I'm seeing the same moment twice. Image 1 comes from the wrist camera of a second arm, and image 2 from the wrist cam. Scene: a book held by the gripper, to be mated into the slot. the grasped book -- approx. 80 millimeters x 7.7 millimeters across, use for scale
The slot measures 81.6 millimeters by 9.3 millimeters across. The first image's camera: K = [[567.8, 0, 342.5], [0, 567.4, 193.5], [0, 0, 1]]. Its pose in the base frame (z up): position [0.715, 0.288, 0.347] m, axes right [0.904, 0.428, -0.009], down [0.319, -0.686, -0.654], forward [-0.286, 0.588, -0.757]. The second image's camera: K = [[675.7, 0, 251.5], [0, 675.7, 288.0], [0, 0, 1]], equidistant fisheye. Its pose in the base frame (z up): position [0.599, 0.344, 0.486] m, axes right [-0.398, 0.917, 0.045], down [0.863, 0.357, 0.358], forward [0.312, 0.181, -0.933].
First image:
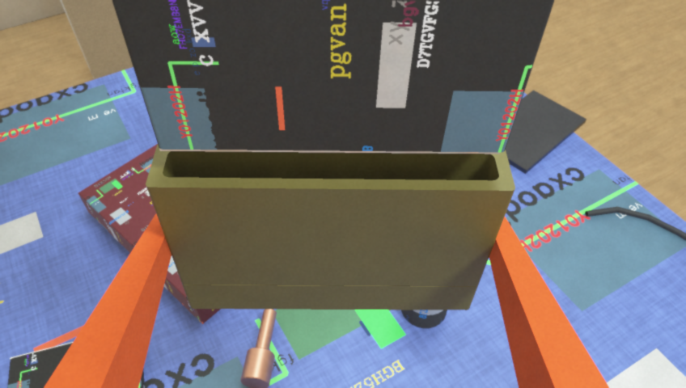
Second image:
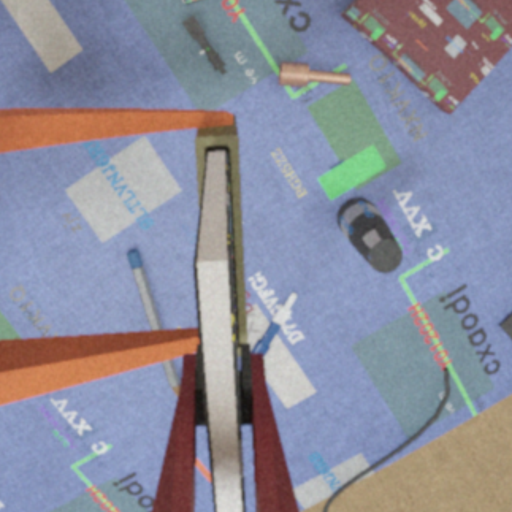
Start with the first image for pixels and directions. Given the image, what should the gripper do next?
It's lined up and straight, so push it straight in.
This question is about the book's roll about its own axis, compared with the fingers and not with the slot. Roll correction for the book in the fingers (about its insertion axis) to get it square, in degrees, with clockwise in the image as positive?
3°
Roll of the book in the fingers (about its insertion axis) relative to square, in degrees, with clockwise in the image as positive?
-3°
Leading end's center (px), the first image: [332, 143]
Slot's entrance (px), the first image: [332, 164]
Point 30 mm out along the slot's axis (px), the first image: [332, 64]
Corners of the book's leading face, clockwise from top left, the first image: [167, 133], [497, 136], [501, 153], [162, 150]
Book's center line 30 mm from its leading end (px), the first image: [333, 33]
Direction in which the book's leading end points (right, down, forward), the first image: [-0.02, 0.65, 0.76]
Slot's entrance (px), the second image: [222, 253]
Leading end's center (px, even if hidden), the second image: [222, 260]
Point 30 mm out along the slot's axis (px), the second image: [223, 283]
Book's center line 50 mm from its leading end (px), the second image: [222, 319]
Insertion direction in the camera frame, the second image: [-0.04, -0.39, 0.92]
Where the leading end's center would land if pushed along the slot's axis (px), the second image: [222, 253]
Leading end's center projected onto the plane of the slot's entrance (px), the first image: [332, 165]
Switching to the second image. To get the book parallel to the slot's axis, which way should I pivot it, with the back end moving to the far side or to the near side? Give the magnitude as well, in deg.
0°
